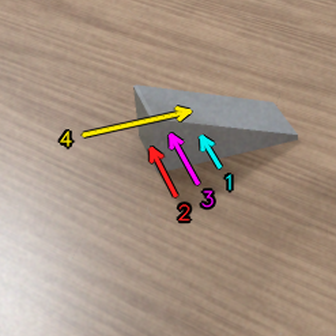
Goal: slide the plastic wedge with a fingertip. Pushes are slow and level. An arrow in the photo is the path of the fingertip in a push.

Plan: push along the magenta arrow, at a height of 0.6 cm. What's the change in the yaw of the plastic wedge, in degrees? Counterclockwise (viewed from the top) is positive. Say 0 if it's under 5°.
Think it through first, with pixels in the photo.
The push goes from (197, 183) to (171, 135).
In the photo, it goes mostly up.
The center of mass is at (197, 125). Projected to the push's height, it's at (198, 132).
The push's line passes left of the center of mass.
Pushing up, left of the center of mass, turns it clockwise.
Answer: -30
